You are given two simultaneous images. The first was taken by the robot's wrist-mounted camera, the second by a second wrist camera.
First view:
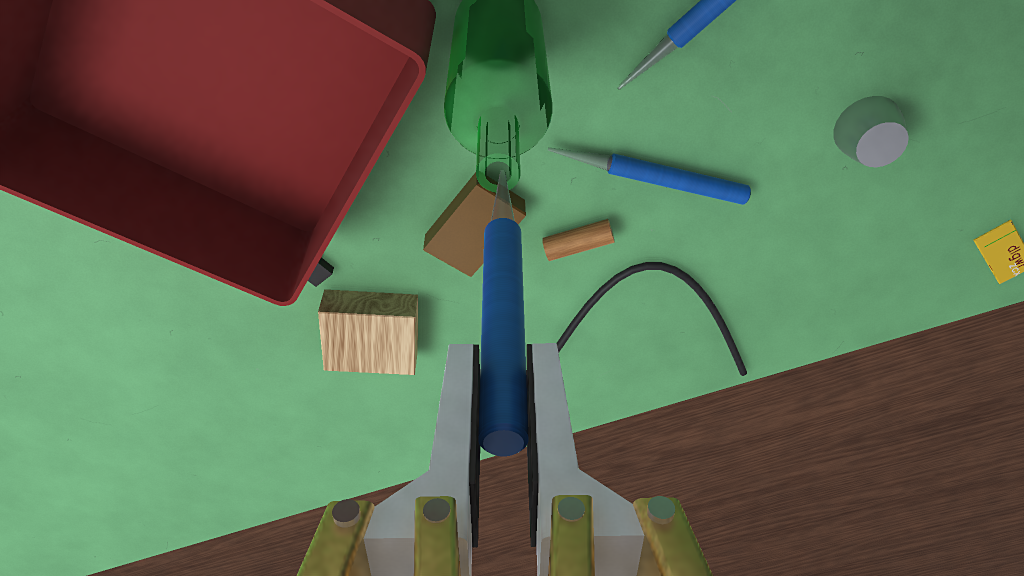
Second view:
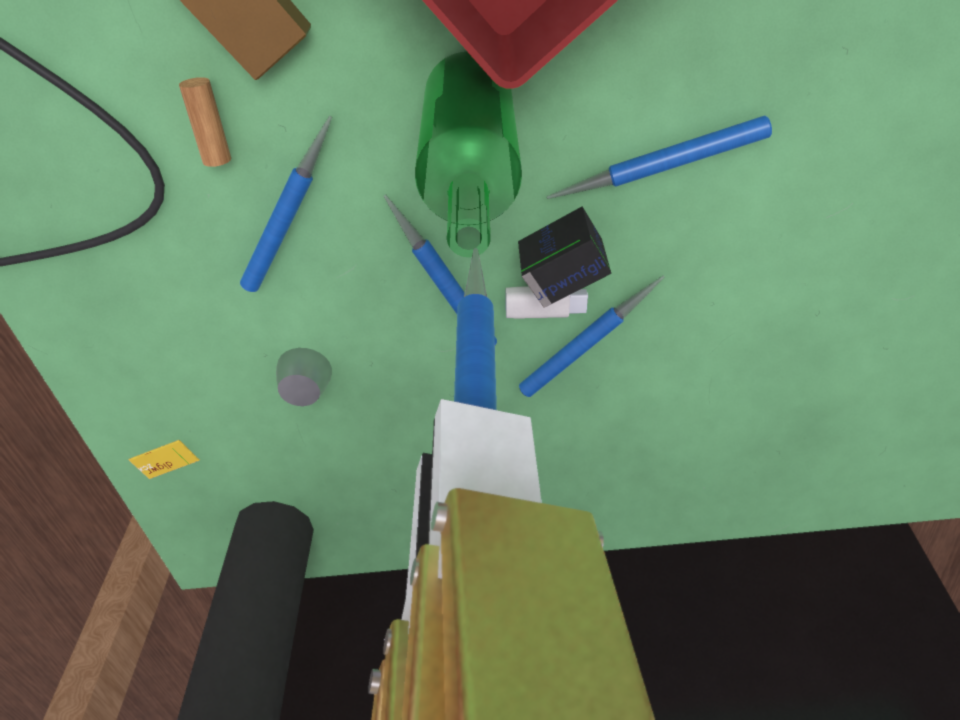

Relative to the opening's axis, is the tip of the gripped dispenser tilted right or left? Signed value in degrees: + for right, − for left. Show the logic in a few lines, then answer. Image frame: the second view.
Tip at (475, 250)
50 mm back along its center line: (475, 346)
If it were straight, that would be at (477, 347)
The difference has a component of 2.0 px left
At about 3.78 px/mm, that's 2.0 / 3.78 = 0.5 mm
Its tail end leans asin(0.5 / 50) = 1° that way, so its tip points right
Answer: +1

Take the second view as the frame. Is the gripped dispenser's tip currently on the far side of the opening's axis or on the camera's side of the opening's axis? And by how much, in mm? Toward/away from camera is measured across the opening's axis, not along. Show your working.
The second view: tip at (475, 250), opening at (468, 238)
The first view: tip at (502, 171), opening at (498, 173)
Let g be the gap along the axis, d the offset away from the second view's camera, and s the offset to the right in the second view
s ≈ 2.2 mm
In the second view it looks 3.7 mm out along the axis: 0.5 g + 0.87 d - 0.01 s = 3.7
In the first view it looks -0.4 mm out along the axis: 0.5 g - 0.25 d - 0.83 s = -0.4
Solving: g = 3.9 mm, d = 2.0 mm
Answer: far side, 2.0 mm

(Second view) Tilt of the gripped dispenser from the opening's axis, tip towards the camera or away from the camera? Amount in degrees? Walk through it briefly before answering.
If it were straight, the gripped dispenser would be seen about 31° from end-on
It's seen about 30° from end-on
Its tail end leans 31 - 30 = 1° towards the camera, so its tip points away from the camera
Answer: away, 1°

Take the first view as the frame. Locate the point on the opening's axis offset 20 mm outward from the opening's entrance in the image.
(498, 207)

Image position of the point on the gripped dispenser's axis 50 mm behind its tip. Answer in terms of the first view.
(502, 271)

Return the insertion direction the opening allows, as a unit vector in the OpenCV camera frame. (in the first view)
[-0.01, -0.63, 0.78]

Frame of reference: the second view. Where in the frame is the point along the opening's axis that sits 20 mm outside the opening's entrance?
(468, 271)

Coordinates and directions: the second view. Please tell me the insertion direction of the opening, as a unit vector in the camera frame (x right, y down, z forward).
[-0.01, -0.63, 0.78]

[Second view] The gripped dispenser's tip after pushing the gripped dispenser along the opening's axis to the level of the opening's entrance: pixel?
(475, 243)

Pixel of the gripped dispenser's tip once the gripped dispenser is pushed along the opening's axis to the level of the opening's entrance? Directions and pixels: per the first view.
(502, 165)

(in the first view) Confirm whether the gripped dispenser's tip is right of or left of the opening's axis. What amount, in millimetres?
right, 1.4 mm

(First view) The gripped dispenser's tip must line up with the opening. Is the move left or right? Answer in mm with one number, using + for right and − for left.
-1.4
